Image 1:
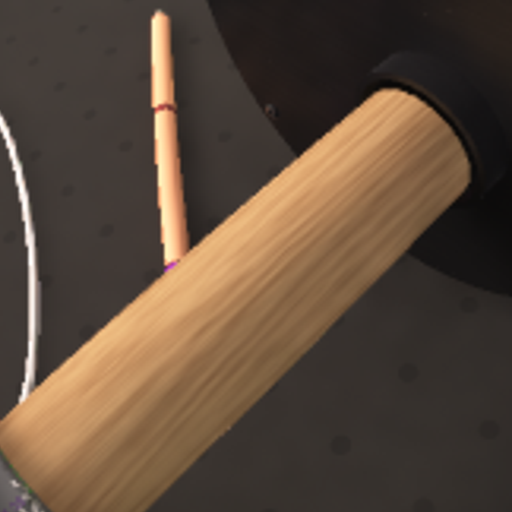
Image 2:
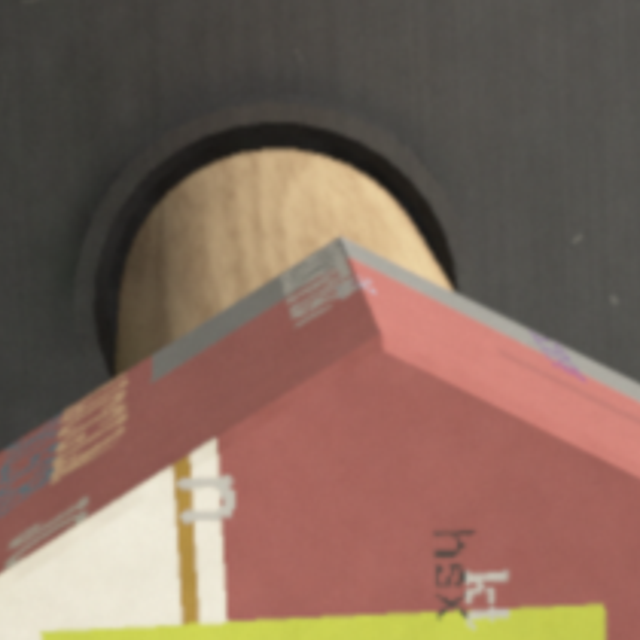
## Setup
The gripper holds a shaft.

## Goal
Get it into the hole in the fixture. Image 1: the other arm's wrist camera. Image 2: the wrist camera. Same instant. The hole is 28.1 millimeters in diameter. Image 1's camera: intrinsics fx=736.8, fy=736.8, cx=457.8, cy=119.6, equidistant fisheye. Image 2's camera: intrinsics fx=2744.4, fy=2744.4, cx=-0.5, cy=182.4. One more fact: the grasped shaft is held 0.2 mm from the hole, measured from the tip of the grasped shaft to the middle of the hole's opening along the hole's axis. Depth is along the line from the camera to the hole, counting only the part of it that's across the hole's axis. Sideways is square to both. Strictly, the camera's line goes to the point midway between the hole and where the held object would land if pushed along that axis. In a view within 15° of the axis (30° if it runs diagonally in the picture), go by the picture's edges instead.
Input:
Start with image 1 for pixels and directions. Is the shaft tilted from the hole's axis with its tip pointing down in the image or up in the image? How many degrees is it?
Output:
0°

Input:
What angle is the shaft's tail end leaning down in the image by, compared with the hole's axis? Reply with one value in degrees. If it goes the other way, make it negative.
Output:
0

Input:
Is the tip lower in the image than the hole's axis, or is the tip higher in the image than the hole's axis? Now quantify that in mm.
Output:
0 mm

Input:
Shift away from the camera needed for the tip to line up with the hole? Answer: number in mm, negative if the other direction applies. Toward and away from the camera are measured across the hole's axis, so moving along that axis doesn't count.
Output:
0

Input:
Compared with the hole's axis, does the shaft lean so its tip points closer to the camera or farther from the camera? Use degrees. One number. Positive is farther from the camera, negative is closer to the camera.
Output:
0

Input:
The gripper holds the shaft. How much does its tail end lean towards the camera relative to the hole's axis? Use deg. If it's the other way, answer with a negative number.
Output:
0
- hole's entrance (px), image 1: (417, 143)
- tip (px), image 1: (417, 144)
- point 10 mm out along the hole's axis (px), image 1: (384, 173)
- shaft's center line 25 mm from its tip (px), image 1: (331, 224)
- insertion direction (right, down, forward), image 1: [0.61, -0.57, 0.56]
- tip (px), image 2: (276, 305)
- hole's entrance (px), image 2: (275, 302)
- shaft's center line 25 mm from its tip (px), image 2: (291, 365)
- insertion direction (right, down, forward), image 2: [0.06, -0.13, 0.99]
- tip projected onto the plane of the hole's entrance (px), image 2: (276, 305)
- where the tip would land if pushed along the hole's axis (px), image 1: (417, 143)
